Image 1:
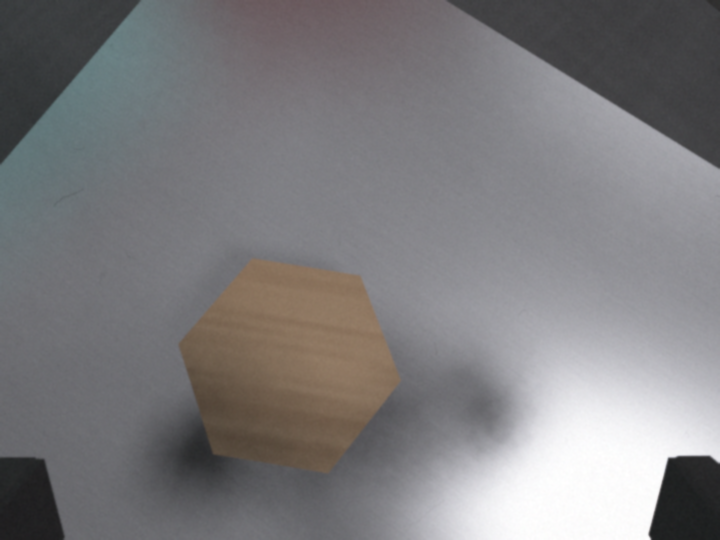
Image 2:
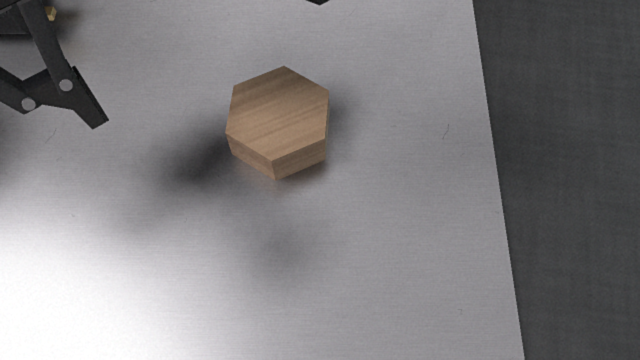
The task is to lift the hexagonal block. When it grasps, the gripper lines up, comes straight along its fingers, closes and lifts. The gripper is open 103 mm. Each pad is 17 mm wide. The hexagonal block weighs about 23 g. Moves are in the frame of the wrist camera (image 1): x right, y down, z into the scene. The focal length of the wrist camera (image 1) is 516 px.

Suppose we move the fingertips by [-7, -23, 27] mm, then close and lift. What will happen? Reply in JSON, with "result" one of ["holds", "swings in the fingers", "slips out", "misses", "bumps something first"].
{"result": "misses"}
